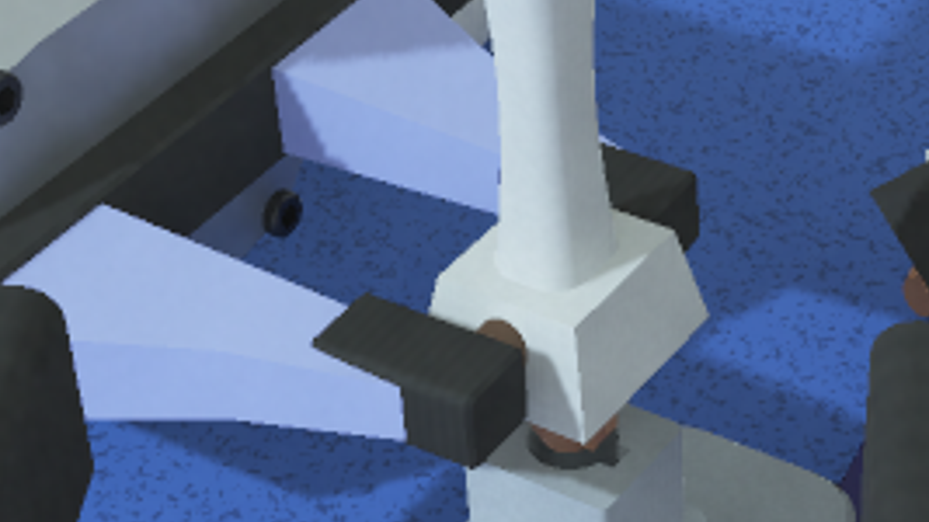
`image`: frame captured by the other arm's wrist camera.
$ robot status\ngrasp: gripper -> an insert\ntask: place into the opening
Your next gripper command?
It's lined up and straight, so push it straight in.
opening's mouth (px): (572, 438)
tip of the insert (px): (568, 436)
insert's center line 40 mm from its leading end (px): (544, 63)
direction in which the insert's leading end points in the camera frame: [0.04, 0.78, 0.62]

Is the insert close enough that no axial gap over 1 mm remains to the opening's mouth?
yes
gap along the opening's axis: 0.2 mm
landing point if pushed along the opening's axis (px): (568, 437)
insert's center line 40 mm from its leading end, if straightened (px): (544, 63)
